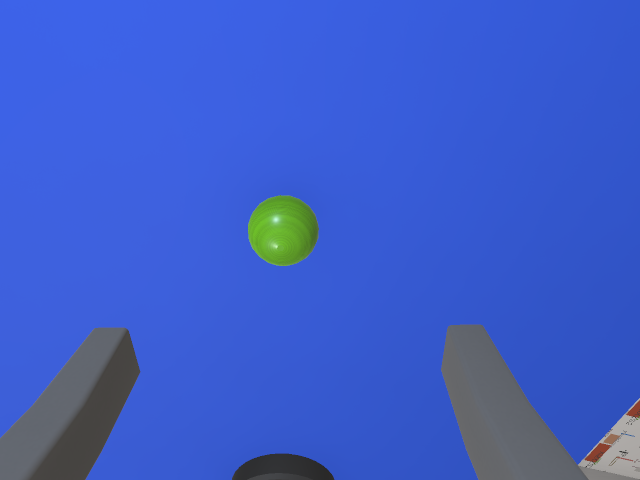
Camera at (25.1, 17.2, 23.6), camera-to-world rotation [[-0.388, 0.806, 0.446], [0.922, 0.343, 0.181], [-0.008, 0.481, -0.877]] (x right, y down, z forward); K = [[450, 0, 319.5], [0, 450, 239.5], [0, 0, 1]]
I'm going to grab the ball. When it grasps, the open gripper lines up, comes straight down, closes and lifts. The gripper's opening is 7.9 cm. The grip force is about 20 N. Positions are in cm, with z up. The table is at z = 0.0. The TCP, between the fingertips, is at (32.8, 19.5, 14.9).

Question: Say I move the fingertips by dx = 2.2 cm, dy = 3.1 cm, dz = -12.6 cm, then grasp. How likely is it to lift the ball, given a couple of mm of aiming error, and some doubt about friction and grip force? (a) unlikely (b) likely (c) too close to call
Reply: a

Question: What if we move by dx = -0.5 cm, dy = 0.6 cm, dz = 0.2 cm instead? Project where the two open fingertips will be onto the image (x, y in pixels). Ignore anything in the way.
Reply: (159, 351) and (476, 349)

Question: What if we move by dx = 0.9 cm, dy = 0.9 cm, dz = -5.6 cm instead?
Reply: (208, 271) and (417, 269)
